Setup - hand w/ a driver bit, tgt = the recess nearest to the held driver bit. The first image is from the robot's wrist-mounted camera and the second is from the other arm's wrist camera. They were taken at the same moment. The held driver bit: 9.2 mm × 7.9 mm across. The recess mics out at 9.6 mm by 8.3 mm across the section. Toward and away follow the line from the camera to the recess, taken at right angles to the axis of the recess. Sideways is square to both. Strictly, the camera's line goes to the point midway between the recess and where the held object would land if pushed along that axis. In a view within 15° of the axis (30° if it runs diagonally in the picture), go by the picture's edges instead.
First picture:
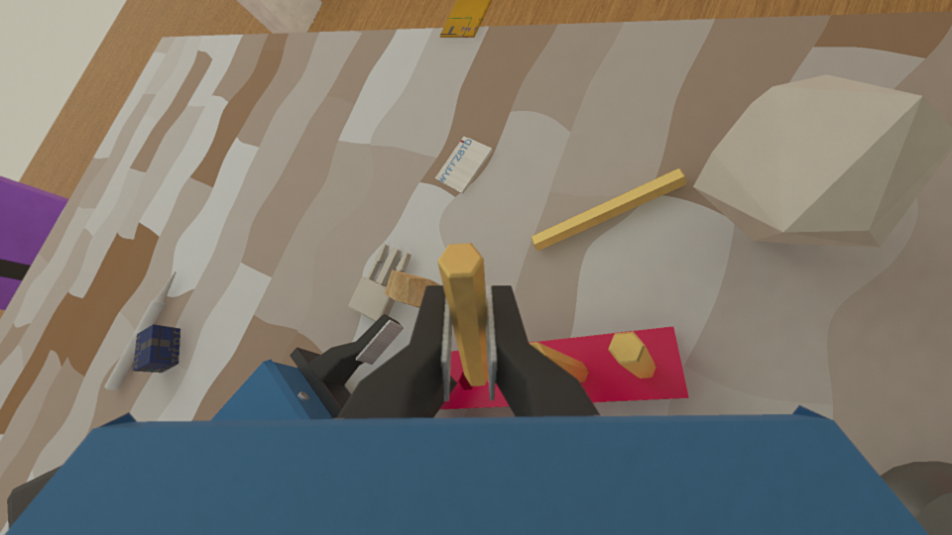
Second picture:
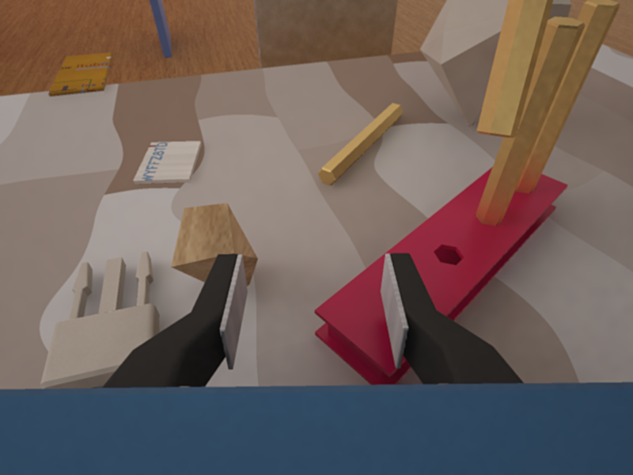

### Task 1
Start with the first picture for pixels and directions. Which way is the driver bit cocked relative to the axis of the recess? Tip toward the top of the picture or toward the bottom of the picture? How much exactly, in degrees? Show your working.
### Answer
Tip at [477, 374]
50 mm back along its center line: [468, 312]
If it were straight, that would be at [390, 361]
The difference has a component of 60.5 px toward the top of the picture
At about 4.15 px/mm, that's 60.5 / 4.15 = 14.6 mm
Its rear end leans asin(14.6 / 50) = 17° that way, so its tip points toward the bottom of the picture
Answer: down, 17°
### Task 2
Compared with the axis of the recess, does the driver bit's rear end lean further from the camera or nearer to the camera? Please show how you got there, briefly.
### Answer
Tip at [477, 374]
50 mm back along its center line: [468, 312]
If it were straight, that would be at [390, 361]
The difference has a component of 56.3 px nearer to the camera
At about 3.44 px/mm, that's 56.3 / 3.44 = 16.4 mm
Its rear end leans asin(16.4 / 50) = 19° that way, so its tip points further from the camera
Answer: nearer
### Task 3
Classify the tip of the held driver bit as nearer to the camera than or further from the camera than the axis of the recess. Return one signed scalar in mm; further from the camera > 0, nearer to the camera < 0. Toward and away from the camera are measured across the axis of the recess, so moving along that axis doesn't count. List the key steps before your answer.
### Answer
The first picture: tip at [477, 374], recess at [518, 376]
The second picture: tip at [495, 135], recess at [448, 254]
Let g be the gap along the axis, d the offset away from the first picture's camera, and s the offset downward in the first picture
s ≈ 1.8 mm
In the first picture it looks 14.3 mm out along the axis: 0.34 g + 0.94 d - 0.01 s = 14.3
In the second picture it looks 30.7 mm out along the axis: 0.73 g - 0.58 d - 0.37 s = 30.7
Solving: g = 42.8 mm, d = -0.2 mm
Answer: -0.2
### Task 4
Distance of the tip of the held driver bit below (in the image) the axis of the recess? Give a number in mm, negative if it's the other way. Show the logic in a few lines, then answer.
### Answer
Tip at [477, 374], recess at [518, 376]
Gap along the axis ≈ 43.1 mm
Pushed straight in, it lands at [519, 381]
Its miss has a component of 4.3 px toward the bottom of the picture
Scale that way ≈ 2.32 px/mm
Offset = 4.3 / 2.32 = 1.9 mm
Answer: +1.9
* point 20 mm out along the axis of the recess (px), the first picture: [502, 373]
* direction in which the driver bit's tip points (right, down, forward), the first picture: [0.05, 0.54, 0.84]
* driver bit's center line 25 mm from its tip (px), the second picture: [525, 20]
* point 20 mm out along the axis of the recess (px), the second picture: [464, 205]
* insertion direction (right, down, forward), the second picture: [0.00, 0.72, 0.69]
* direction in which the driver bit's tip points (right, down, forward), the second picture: [-0.13, 0.94, 0.31]
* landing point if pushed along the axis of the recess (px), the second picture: [453, 257]
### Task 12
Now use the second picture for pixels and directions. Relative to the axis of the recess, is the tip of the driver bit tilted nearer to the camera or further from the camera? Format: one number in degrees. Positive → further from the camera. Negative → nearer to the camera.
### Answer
-26
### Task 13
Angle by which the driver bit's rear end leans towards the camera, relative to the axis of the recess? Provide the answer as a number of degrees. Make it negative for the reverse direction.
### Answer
-26
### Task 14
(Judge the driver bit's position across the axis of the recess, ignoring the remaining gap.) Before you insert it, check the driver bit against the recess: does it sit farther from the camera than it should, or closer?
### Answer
Closer
